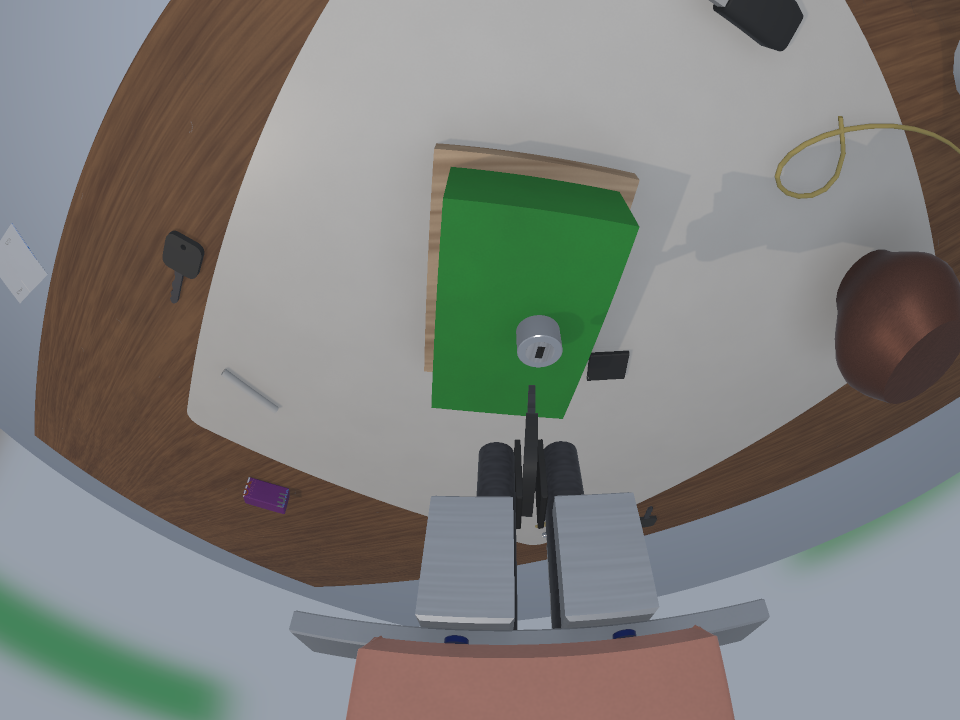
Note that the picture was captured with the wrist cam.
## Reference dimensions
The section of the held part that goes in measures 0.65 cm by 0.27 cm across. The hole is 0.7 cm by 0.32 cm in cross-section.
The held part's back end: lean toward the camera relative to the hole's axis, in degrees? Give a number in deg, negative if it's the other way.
16
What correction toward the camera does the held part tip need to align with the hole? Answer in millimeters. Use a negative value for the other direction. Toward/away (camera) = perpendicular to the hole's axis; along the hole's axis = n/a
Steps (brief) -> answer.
Tip at (531, 387), hole at (539, 352)
Gap along the axis ≈ 19.8 mm
Pushed straight in, it lands at (529, 351)
Its miss has a component of 2.4 px toward the camera
Scale that way ≈ 1.67 px/mm
Offset = 2.4 / 1.67 = 1.4 mm
So: -1.4
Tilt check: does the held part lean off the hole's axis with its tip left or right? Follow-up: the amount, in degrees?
3° right
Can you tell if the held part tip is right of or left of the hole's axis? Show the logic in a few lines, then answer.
Tip at (531, 387), hole at (539, 352)
Gap along the axis ≈ 19.8 mm
Pushed straight in, it lands at (529, 351)
Its miss has a component of 10.5 px left
Scale that way ≈ 2.37 px/mm
Offset = 10.5 / 2.37 = 4.4 mm
So: left
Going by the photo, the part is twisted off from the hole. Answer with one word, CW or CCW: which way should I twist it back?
CW
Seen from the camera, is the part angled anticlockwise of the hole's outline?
Yes
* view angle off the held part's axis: 34°
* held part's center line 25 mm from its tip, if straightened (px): (535, 441)
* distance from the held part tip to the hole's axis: 4.6 mm
